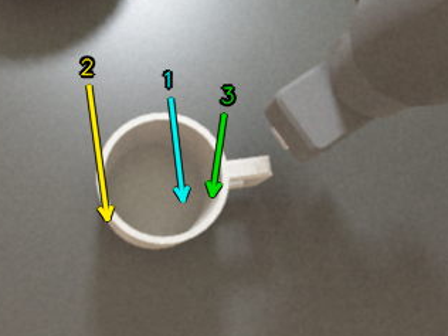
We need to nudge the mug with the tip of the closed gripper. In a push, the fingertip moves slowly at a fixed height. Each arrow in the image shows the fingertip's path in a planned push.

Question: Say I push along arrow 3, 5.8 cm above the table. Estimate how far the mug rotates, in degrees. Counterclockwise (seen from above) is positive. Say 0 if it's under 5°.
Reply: -30

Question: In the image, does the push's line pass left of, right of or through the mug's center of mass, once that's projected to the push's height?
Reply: Right of it

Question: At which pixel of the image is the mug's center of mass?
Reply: (167, 186)

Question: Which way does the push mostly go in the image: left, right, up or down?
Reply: down
